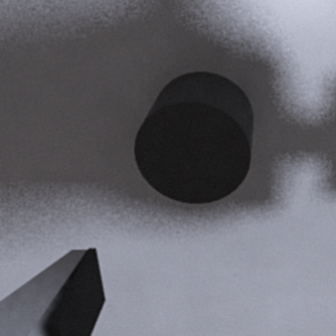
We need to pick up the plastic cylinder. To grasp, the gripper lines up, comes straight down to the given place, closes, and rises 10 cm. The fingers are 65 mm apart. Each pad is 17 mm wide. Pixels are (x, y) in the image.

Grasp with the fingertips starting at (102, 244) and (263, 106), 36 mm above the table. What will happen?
The fingers miss it, and close on air.
